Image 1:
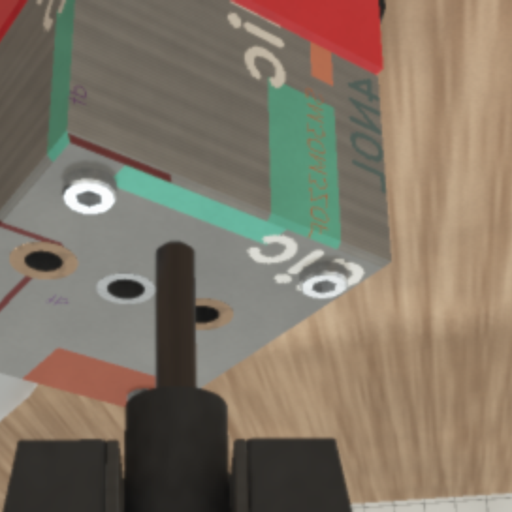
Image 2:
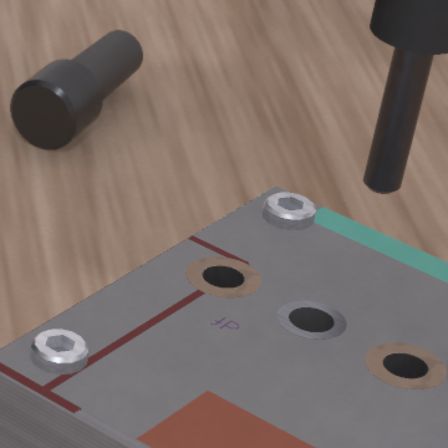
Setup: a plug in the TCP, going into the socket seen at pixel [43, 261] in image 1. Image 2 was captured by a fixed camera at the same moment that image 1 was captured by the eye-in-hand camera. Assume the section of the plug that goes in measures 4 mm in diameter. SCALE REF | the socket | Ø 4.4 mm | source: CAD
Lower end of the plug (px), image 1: (175, 248)
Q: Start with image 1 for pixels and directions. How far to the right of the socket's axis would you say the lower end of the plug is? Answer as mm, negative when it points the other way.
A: +14.0
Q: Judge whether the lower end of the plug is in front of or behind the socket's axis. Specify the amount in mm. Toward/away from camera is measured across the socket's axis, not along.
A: In front, 13.4 mm
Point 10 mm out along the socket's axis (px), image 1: (38, 338)
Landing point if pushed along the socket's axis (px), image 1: (175, 197)
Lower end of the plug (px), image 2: (380, 187)
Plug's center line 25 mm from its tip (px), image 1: (176, 476)
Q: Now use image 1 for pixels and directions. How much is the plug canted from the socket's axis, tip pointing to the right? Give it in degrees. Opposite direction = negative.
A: -1
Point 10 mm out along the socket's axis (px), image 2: (237, 194)
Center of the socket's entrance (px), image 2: (223, 277)
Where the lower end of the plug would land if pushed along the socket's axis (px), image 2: (369, 237)
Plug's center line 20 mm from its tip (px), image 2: (423, 14)
